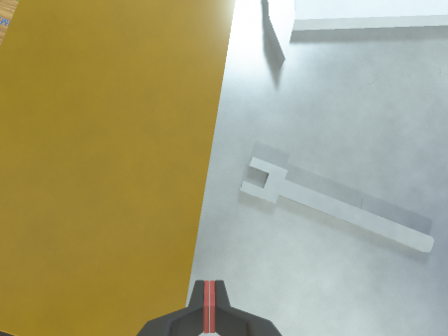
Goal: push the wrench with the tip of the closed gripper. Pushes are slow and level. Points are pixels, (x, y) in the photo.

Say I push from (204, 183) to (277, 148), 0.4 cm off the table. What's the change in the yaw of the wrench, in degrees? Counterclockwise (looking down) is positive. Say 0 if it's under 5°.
-16
